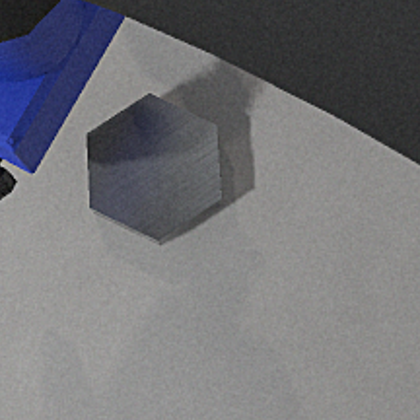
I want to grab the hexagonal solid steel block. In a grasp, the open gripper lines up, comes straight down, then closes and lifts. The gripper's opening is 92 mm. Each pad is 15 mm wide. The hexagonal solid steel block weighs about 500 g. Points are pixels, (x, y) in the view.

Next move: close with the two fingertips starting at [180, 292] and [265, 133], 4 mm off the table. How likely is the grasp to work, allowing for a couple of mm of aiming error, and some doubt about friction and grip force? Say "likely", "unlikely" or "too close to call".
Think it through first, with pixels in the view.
Way in: clear.
The fingers overlap it by 14 mm from their tips.
They only catch its edge, so the first finger pushes it aside.
Answer: unlikely
